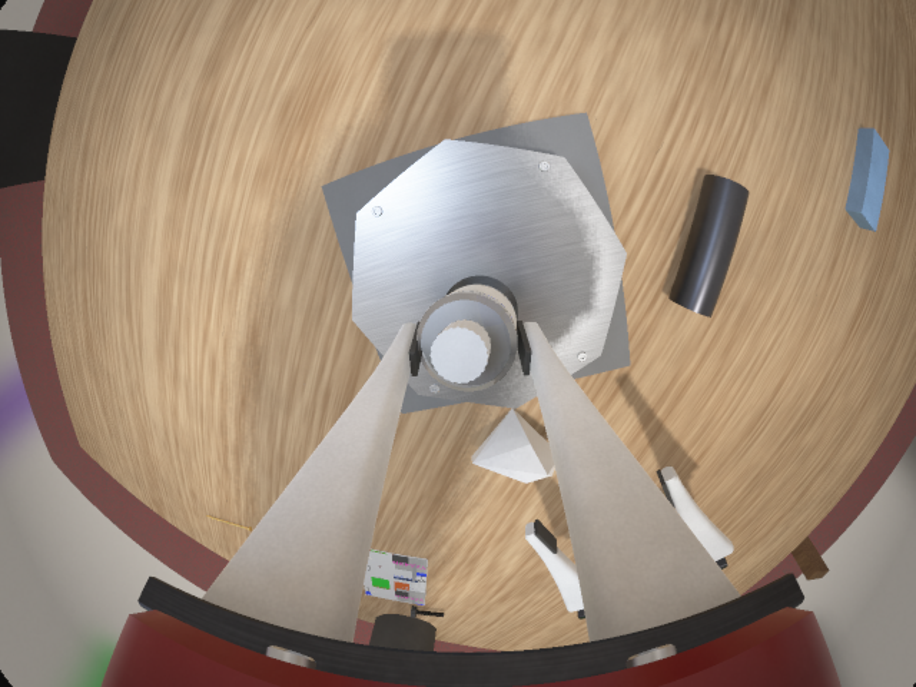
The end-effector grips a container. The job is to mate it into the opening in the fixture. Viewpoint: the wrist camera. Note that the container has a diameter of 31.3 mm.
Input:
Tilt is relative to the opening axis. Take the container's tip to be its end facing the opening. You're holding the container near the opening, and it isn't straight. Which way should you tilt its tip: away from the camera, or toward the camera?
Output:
toward
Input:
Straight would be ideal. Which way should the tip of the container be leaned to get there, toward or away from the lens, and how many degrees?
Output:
Toward the lens, 9°
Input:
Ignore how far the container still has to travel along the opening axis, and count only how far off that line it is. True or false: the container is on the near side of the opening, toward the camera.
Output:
False
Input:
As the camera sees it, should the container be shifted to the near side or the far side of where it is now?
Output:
the near side
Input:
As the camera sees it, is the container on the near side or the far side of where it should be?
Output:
the far side
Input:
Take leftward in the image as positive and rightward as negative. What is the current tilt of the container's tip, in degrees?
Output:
-5°
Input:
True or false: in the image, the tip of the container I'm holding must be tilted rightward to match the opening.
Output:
False
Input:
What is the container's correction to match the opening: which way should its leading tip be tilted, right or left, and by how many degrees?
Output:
Left, 5 degrees
